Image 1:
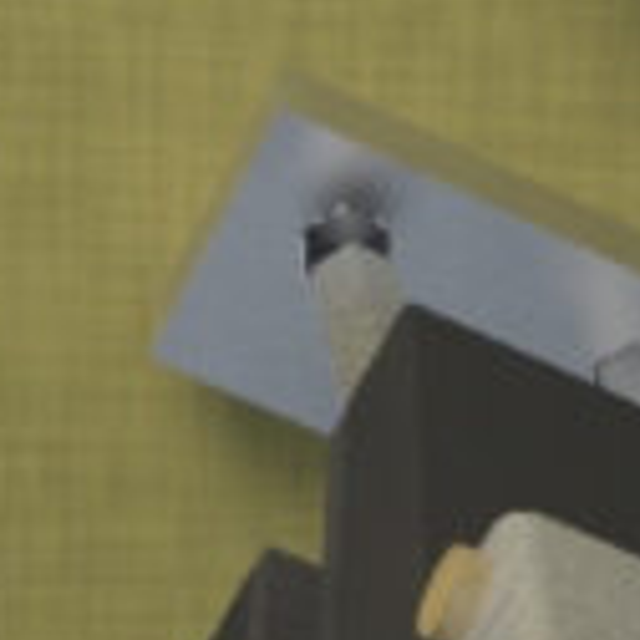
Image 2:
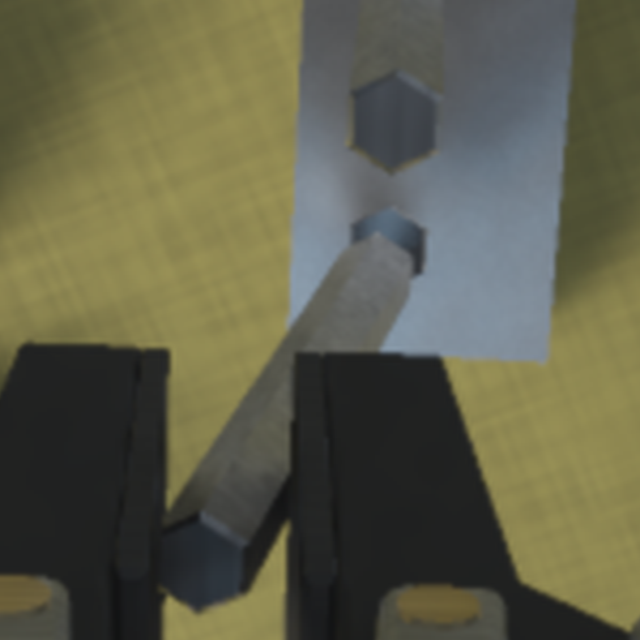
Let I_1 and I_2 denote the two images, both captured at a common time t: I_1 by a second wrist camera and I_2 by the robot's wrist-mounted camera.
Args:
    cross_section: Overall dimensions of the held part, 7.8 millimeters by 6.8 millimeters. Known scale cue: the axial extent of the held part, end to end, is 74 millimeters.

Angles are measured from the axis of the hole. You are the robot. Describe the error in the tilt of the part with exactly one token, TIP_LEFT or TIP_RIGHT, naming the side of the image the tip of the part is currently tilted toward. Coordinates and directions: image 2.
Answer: TIP_RIGHT
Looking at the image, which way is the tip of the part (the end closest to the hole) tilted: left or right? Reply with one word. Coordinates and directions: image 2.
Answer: right
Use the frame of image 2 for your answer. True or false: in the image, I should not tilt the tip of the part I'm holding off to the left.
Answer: False
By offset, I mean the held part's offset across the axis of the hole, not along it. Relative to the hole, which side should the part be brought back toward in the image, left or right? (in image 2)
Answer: Right
